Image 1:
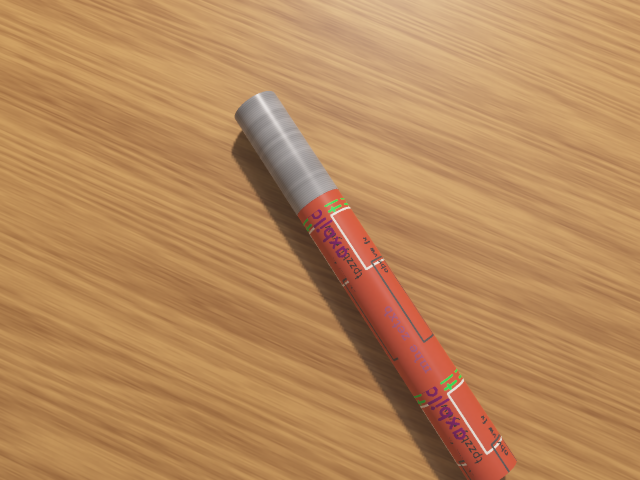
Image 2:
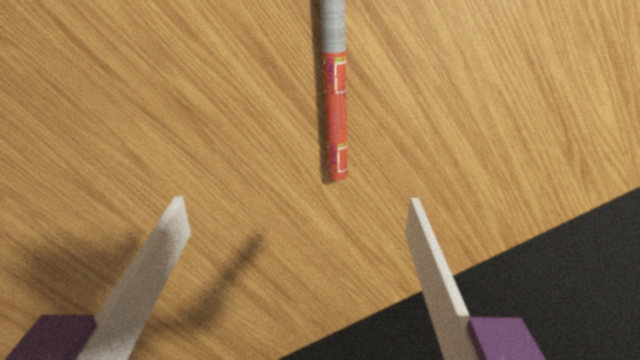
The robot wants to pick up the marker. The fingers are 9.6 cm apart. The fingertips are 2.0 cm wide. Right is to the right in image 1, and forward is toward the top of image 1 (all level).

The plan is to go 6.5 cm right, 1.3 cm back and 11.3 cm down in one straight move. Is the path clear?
Yes.
